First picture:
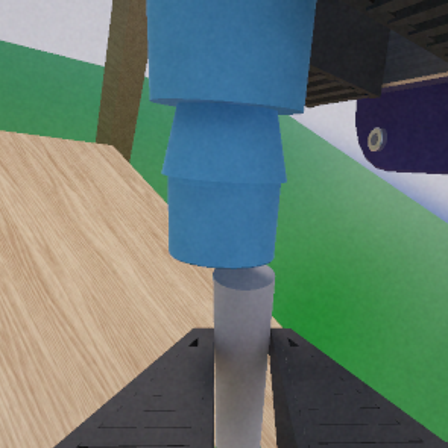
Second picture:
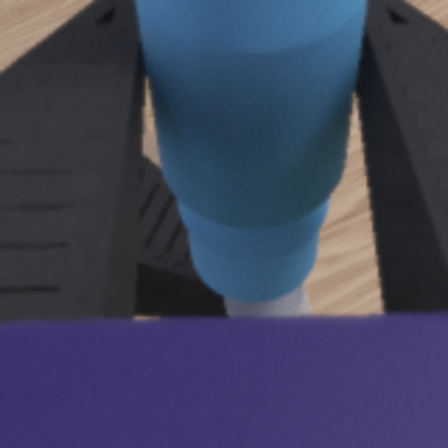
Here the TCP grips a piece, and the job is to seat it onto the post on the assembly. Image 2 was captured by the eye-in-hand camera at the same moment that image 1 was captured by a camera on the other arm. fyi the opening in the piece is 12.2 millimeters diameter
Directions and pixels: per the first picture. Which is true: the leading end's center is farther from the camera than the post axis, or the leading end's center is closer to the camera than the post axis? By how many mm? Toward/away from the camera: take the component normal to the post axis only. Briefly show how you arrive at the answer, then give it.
The first picture: leading end at [221, 255], post at [244, 274]
The second picture: leading end at [254, 244], post at [263, 291]
Let g be the gap along the axis, d the offset away from the first picture's camera, and s the offset to the right in the first picture
s ≈ -4.2 mm
In the first picture it looks 3.2 mm out along the axis: 0.88 g + 0.48 d + 0.01 s = 3.2
In the second picture it looks 6.6 mm out along the axis: 0.59 g - 0.49 d - 0.64 s = 6.6
Solving: g = 4.9 mm, d = -2.1 mm
=> closer, 2.1 mm
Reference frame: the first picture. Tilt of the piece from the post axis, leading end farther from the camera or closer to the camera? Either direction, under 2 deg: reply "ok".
closer
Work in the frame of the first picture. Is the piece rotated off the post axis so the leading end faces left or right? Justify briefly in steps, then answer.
Leading end at [221, 255]
30 mm back along its center line: [230, 51]
If it were straight, that would be at [221, 47]
The difference has a component of 7.9 px right
At about 7.17 px/mm, that's 7.9 / 7.17 = 1.1 mm
Its rear end leans asin(1.1 / 30) = 2° that way, so its leading end points left
=> left
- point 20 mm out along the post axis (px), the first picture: [247, 162]
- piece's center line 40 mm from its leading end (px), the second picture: [251, 51]
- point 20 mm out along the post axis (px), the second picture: [234, 201]
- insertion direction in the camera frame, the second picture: [0.20, 0.77, 0.60]
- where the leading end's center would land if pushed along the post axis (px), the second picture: [260, 265]
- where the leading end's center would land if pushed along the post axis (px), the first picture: [221, 279]
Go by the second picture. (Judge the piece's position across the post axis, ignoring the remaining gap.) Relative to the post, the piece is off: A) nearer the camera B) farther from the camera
B
